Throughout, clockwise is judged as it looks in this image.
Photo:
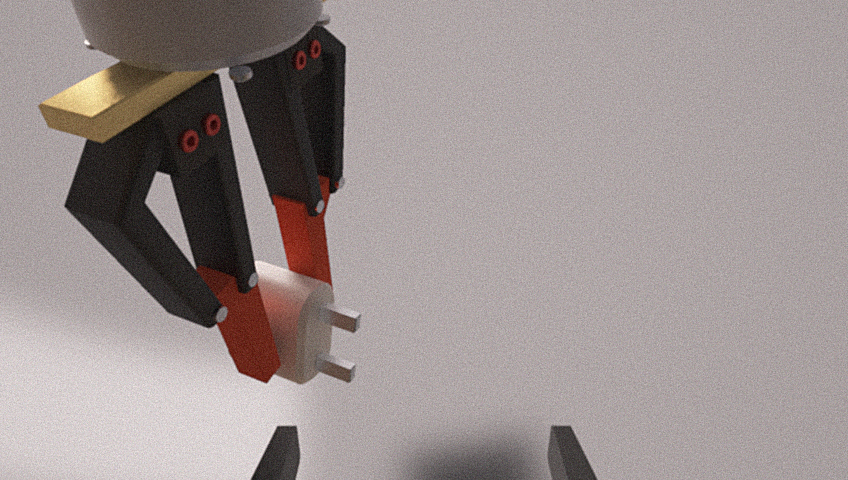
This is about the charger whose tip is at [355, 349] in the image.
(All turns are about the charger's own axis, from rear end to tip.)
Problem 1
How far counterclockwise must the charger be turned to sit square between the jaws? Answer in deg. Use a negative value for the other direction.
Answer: 19.9

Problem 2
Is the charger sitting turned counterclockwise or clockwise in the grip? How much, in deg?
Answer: Clockwise, 19.9°
